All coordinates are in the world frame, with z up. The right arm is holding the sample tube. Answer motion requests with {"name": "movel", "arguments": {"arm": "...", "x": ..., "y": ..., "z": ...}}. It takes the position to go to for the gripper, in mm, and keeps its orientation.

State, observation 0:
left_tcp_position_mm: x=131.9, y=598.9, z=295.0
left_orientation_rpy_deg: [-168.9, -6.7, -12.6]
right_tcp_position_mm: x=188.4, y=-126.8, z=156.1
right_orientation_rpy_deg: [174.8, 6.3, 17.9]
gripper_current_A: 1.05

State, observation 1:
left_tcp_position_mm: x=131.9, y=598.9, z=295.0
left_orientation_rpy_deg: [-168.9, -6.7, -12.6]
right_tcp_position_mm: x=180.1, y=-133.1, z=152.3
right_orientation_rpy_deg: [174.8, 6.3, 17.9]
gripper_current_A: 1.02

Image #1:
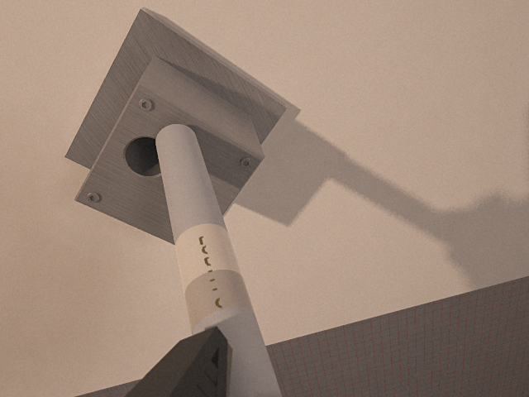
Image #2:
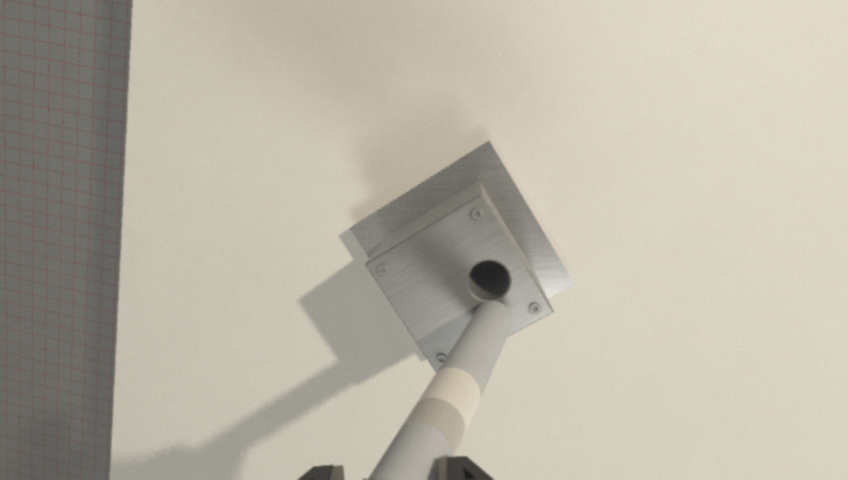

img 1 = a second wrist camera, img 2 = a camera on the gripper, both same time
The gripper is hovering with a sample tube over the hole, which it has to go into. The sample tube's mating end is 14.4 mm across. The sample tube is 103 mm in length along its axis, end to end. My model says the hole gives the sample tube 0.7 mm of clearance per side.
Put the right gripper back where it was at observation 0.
{"name": "movel", "arguments": {"arm": "right", "x": 188.4, "y": -126.8, "z": 156.1}}

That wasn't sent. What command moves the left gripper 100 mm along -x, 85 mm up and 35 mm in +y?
{"name": "movel", "arguments": {"arm": "left", "x": 31.9, "y": 633.9, "z": 380.0}}
